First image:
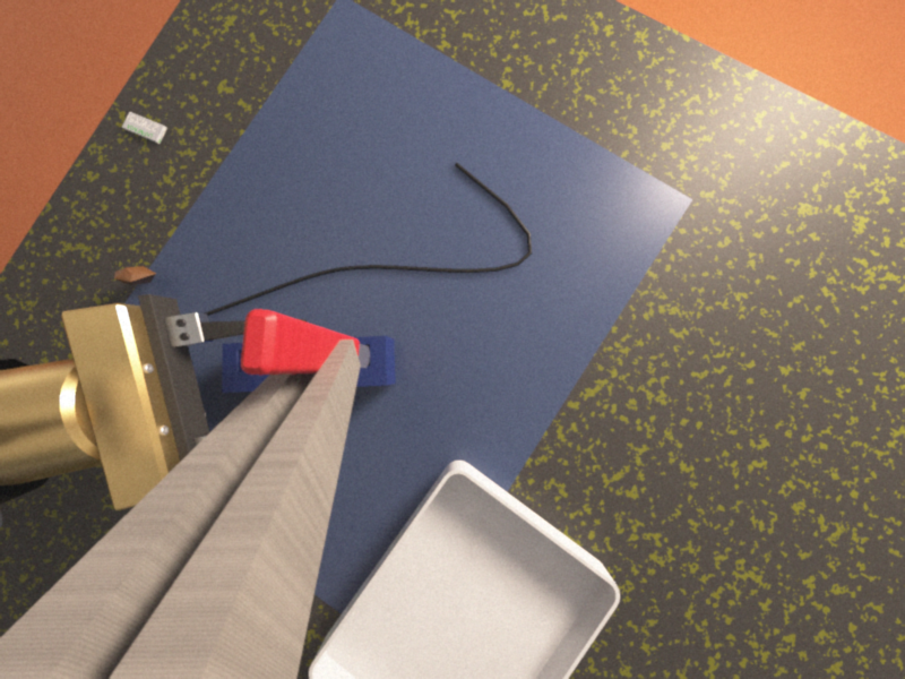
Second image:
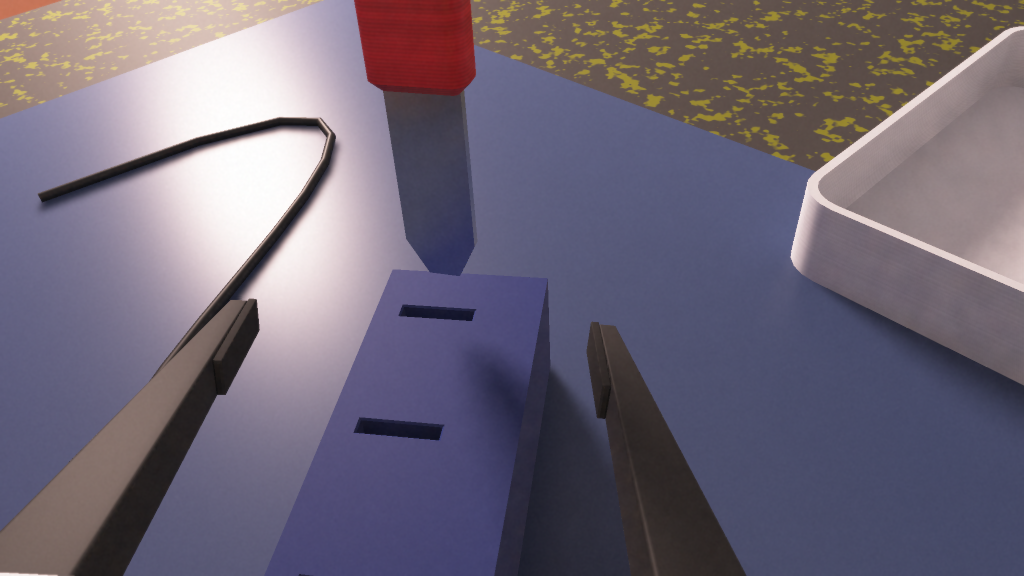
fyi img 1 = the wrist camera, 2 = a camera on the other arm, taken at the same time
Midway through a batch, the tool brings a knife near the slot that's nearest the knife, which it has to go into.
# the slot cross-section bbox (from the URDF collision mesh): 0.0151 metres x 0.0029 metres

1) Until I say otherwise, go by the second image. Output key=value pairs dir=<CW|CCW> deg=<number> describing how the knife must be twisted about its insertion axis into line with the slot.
dir=CCW deg=6
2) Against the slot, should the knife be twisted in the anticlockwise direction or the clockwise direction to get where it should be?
anticlockwise
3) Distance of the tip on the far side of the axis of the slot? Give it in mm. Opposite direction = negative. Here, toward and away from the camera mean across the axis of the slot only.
3
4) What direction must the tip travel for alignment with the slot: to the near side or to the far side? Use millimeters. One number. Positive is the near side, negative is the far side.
3
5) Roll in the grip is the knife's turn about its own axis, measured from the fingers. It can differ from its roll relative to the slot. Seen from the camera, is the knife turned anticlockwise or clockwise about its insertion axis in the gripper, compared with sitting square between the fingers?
Clockwise
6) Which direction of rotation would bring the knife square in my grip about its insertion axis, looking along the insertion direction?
Counterclockwise
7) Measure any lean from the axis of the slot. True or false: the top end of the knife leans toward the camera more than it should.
False
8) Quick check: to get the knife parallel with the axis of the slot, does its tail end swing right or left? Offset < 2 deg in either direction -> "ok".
ok
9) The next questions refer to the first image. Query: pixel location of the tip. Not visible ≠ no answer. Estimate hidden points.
(368, 357)
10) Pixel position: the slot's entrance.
(367, 355)
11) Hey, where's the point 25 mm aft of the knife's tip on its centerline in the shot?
(358, 356)
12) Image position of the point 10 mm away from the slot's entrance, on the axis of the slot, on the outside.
(363, 354)
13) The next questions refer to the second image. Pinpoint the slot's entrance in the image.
(437, 312)
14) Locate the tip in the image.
(445, 272)
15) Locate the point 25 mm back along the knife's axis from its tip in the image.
(432, 163)
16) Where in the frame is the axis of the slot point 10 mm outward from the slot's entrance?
(431, 275)
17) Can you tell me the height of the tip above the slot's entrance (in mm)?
8
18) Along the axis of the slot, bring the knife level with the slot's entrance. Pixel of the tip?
(449, 302)
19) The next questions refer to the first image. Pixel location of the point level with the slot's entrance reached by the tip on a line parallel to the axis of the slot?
(372, 357)
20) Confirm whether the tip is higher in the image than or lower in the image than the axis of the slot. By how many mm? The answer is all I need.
1 mm lower
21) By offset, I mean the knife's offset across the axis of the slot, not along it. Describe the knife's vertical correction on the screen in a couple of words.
Move it up
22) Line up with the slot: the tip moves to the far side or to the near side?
far side
